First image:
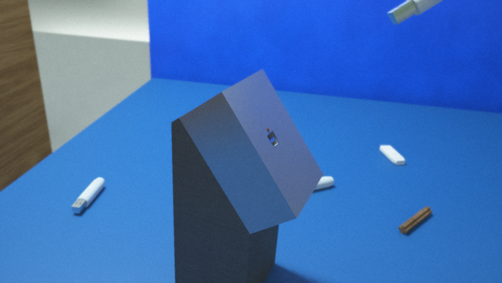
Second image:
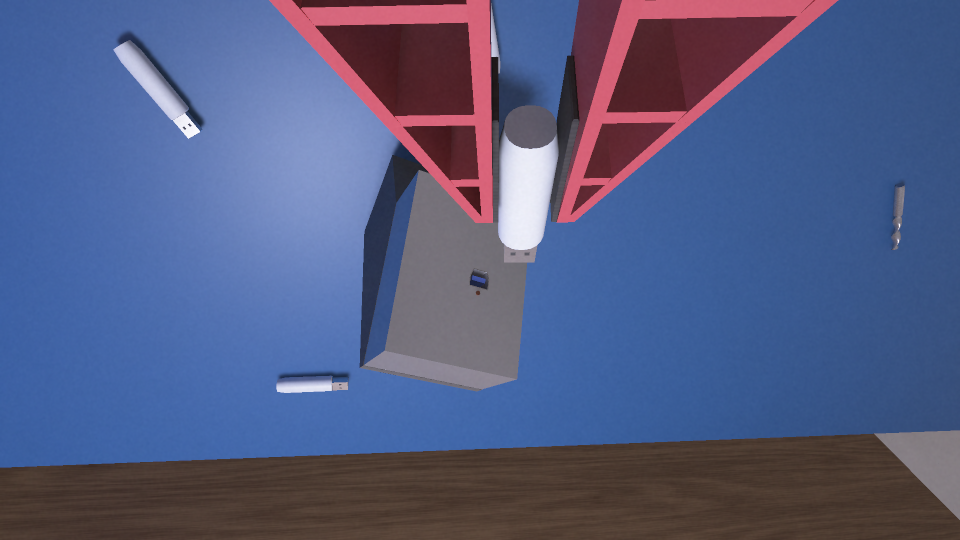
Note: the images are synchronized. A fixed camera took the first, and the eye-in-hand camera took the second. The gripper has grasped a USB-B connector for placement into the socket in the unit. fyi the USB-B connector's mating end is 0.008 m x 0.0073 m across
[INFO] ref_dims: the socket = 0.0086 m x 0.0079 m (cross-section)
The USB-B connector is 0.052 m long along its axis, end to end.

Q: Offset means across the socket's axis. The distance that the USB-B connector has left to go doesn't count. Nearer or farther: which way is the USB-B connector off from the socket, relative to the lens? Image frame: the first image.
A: Farther
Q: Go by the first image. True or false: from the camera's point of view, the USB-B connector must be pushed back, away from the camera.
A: False
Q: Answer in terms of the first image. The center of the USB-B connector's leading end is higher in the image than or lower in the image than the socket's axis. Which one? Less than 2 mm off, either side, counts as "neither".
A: higher
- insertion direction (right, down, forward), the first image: [-0.75, 0.37, 0.54]
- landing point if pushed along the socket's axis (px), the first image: (266,90)
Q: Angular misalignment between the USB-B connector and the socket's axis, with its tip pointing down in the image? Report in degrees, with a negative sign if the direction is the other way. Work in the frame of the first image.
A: 4
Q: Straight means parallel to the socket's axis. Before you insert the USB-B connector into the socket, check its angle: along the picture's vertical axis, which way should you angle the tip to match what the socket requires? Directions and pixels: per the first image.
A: Up
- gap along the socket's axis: 86.5 mm
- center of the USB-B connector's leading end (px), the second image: (518,250)
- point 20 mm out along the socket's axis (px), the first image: (300,126)
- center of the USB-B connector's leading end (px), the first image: (392,18)
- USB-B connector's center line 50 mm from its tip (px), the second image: (529,133)
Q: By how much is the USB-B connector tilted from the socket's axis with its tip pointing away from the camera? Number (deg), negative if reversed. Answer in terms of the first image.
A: -26
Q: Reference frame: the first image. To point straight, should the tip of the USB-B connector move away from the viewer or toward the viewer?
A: away
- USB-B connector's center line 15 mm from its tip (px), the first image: (417,3)
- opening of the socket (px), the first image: (273,139)
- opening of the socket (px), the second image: (479,278)
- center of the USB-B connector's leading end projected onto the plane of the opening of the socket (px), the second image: (415,323)
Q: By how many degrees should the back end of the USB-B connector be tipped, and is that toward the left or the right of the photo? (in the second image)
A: 26°, toward the right.
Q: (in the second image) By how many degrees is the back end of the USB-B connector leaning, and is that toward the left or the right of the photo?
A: 26°, toward the left.
